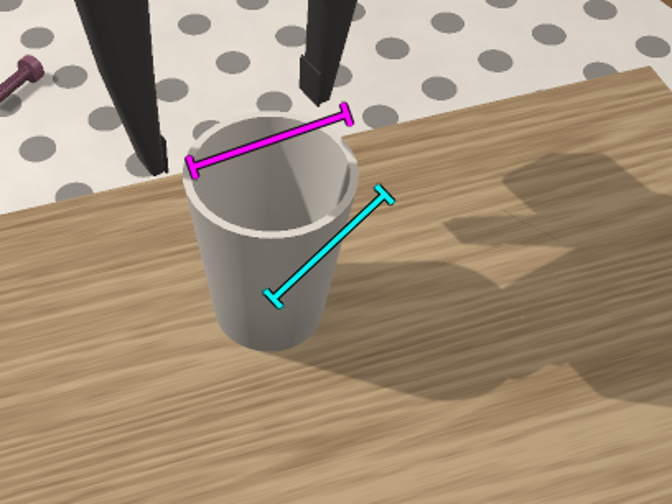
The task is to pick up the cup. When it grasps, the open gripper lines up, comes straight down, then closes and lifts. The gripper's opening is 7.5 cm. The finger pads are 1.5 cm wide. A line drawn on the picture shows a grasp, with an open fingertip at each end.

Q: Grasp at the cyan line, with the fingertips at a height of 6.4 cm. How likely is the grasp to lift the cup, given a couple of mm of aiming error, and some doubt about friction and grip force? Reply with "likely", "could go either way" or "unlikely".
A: unlikely
